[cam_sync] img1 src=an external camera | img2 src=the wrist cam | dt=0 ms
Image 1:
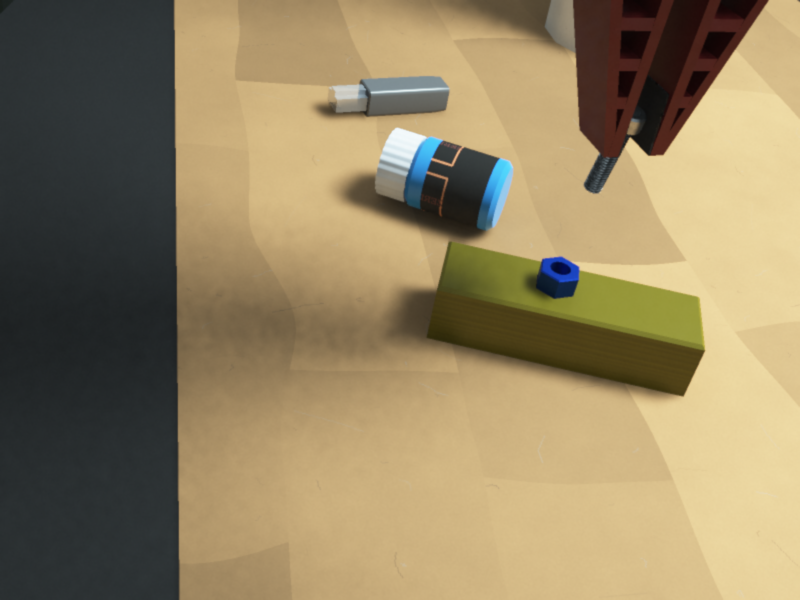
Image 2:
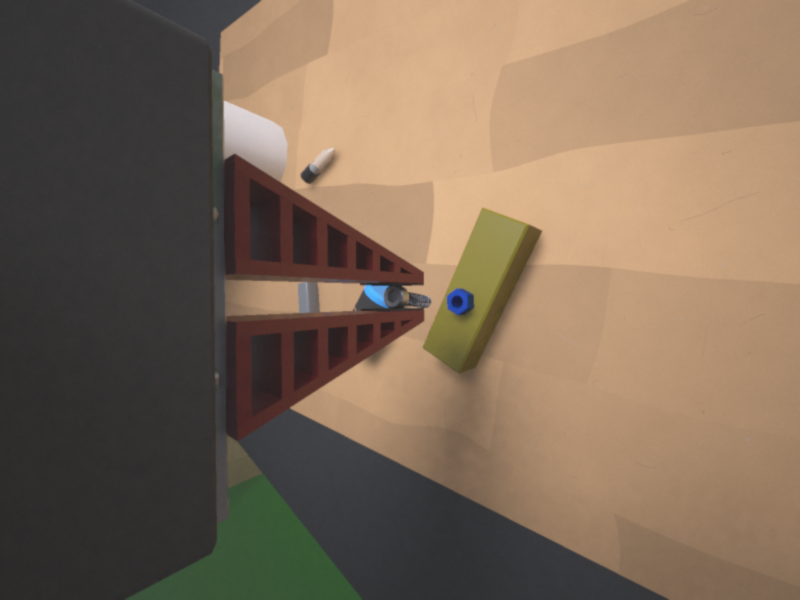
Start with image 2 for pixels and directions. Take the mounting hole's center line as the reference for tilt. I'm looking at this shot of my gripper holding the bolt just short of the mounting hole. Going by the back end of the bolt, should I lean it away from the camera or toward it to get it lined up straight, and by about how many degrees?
Away from the camera, 8°

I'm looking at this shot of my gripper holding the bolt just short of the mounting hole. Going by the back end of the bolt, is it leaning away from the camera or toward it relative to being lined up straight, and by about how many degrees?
Toward the camera, 8°

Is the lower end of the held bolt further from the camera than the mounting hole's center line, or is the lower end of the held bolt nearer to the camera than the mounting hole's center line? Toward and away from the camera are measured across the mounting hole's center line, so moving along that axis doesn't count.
nearer

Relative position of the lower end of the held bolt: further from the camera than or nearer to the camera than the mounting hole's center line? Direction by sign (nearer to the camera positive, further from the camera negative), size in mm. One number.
+2.3

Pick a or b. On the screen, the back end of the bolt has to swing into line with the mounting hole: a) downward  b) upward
a
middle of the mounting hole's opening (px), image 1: (560, 268)
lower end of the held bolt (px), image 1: (591, 188)
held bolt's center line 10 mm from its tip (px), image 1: (605, 162)
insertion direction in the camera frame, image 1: [-0.14, 0.76, 0.63]
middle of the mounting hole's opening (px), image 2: (456, 301)
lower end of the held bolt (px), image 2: (425, 301)
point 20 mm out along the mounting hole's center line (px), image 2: (437, 302)
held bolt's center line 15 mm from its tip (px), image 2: (410, 299)
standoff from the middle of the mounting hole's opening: 33.3 mm
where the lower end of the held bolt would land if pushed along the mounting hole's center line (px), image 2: (460, 301)
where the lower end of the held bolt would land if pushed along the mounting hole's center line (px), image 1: (564, 272)
